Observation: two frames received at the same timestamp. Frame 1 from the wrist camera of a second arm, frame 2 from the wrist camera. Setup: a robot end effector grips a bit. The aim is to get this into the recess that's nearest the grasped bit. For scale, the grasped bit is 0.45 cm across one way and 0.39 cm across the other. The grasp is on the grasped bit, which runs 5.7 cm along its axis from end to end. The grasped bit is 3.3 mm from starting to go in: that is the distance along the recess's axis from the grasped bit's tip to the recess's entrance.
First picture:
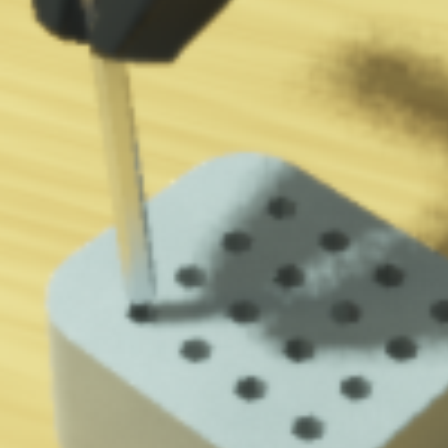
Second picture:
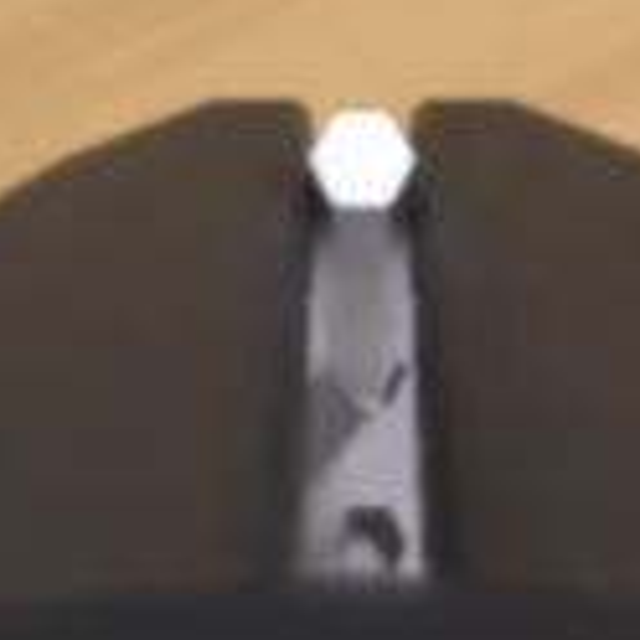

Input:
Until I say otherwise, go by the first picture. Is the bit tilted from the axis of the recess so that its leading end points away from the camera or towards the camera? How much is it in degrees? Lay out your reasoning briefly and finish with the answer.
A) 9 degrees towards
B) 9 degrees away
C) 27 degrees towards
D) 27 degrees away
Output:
If it were straight, the bit would be seen about 43° from end-on
It's seen about 52° from end-on
Its rear end leans 52 - 43 = 9° away from the camera, so its leading end points towards the camera
So: A
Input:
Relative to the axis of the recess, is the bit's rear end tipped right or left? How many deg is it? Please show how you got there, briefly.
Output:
Leading end at (141, 295)
30 mm back along its center line: (116, 113)
If it were straight, that would be at (137, 133)
The difference has a component of 20.3 px left
At about 7.86 px/mm, that's 20.3 / 7.86 = 2.6 mm
Its rear end leans asin(2.6 / 30) = 5° that way, so its leading end points right
So: Left, 5 degrees
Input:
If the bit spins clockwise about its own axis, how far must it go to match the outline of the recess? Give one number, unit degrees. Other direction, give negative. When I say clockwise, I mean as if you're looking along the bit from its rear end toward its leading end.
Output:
0
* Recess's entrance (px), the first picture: (142, 312)
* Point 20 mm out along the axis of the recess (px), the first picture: (139, 208)
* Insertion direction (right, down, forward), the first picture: [0.03, 0.84, 0.55]
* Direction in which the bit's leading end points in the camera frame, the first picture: [0.12, 0.90, 0.42]
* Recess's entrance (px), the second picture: (369, 372)
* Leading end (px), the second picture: (361, 362)
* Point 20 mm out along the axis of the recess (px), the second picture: (310, 306)
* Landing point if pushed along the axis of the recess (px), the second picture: (370, 372)
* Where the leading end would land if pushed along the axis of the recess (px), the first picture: (142, 312)
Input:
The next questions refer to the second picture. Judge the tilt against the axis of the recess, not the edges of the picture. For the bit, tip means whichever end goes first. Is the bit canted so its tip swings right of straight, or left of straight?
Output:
Left
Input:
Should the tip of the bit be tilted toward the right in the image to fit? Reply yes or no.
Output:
yes
